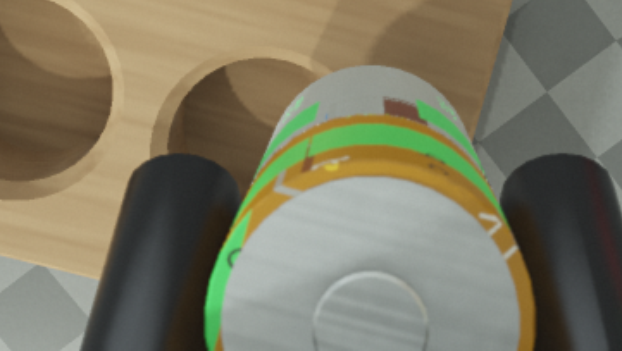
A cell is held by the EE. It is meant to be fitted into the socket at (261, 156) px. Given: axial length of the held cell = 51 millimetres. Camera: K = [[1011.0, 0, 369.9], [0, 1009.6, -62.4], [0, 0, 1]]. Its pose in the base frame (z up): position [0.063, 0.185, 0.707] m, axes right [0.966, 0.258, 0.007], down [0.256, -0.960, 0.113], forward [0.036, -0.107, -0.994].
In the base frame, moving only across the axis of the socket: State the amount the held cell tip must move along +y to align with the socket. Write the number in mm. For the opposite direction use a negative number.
-5.1

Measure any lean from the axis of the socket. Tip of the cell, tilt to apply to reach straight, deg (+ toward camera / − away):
5.0°

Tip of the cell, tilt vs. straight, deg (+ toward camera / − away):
-5.0°

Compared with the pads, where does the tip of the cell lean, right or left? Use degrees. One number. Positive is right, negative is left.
0.0

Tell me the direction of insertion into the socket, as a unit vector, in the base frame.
[0.00, 0.00, -1.00]

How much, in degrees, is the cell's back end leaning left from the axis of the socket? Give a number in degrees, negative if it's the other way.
1.1

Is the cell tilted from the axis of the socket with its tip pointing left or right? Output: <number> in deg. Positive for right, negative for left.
1.1

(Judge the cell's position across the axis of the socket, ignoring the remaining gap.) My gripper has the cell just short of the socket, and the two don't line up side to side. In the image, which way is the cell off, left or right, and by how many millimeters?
Right, 14.3 mm

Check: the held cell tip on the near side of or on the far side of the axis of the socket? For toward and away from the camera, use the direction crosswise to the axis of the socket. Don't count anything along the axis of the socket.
near side

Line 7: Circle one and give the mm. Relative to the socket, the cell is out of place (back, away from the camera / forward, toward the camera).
Forward, toward the camera, 3.5 mm

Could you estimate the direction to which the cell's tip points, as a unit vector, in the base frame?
[0.03, -0.08, -1.00]
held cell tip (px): (370, 165)
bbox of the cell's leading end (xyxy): [269, 65, 471, 265]
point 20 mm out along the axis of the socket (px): (244, 212)
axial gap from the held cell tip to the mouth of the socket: 8.0 mm
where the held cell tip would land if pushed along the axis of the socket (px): (370, 146)
